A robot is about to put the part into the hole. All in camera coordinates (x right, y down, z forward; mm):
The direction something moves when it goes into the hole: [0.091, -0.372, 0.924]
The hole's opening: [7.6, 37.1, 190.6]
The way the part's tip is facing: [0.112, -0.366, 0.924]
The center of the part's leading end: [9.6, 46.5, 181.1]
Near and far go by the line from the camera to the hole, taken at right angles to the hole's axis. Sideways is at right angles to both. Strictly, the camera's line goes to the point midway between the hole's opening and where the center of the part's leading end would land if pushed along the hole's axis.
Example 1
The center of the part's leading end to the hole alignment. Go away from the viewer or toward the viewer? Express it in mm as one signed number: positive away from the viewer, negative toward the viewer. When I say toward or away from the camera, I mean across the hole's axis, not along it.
-5.0

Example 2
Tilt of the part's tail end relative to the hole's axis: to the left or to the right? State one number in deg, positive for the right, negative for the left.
-1

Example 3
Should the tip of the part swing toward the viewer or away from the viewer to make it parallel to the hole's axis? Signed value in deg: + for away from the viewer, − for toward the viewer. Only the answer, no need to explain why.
0

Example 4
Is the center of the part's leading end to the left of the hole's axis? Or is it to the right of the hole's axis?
Right
